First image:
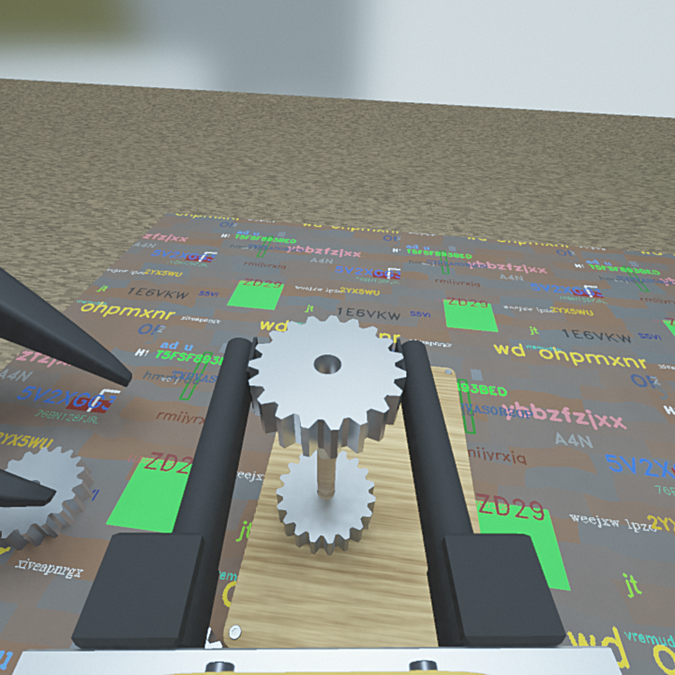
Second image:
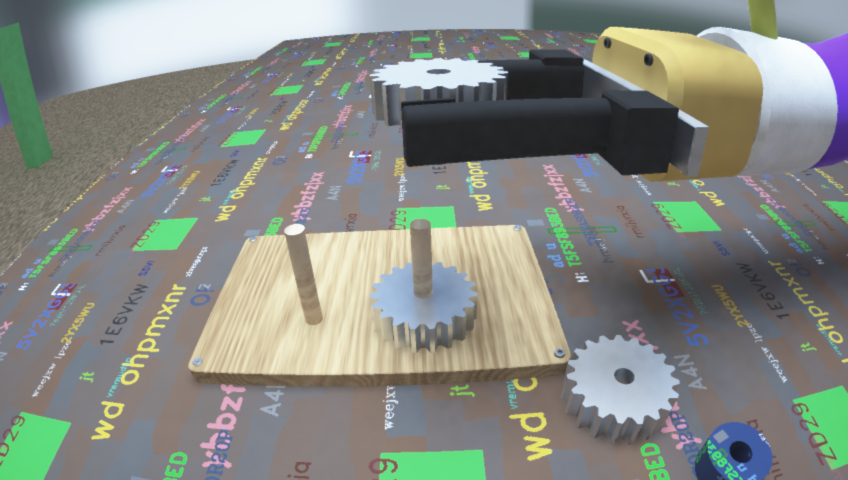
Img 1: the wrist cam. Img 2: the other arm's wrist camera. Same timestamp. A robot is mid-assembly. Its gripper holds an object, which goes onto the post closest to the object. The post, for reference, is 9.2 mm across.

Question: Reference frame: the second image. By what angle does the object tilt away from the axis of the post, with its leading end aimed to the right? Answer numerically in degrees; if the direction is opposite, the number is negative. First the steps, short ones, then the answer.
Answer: Leading end at (439, 109)
10 mm back along its center line: (438, 84)
If it were straight, that would be at (438, 84)
The difference has a component of 0.0 px to the right
At about 2.63 px/mm, that's 0.0 / 2.63 = 0.0 mm
Its rear end leans asin(0.0 / 10) = 0° that way
Answer: 0
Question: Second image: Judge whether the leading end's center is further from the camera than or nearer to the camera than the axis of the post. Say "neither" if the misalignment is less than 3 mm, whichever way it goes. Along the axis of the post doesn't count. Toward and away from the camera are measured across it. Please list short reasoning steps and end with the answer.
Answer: The second image: leading end at (439, 109), post at (420, 223)
The first image: leading end at (327, 394), post at (326, 450)
Let g be the gap along the axis, d the offset away from the second image's camera, and s the offset to the right in the second image
s ≈ 9.4 mm
In the second image it looks 44.0 mm out along the axis: 0.86 g + 0.52 d - 0.01 s = 44.0
In the first image it looks -0.3 mm across the axis (right is positive): 0.99 d - 0.13 s = -0.3
Solving: g = 50.7 mm, d = 0.9 mm
Answer: neither
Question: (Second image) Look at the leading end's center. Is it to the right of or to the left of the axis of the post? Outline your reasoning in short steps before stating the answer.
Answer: Leading end at (439, 109), post at (420, 223)
Gap along the axis ≈ 50.9 mm
Pushed straight on, it lands at (441, 221)
Its miss has a component of 21.5 px to the right
Scale that way ≈ 2.3 px/mm
Offset = 21.5 / 2.3 = 9.3 mm
Answer: right
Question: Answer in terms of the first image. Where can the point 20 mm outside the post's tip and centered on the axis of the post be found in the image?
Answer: (327, 424)
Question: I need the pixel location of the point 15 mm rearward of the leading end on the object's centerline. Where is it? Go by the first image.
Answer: (327, 364)
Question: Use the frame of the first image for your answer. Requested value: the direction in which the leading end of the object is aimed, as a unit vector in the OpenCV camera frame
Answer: [-0.03, 0.75, 0.66]
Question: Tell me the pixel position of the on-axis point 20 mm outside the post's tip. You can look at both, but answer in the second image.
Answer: (418, 182)
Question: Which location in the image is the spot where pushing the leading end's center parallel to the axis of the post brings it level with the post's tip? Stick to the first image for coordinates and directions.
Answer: (325, 469)
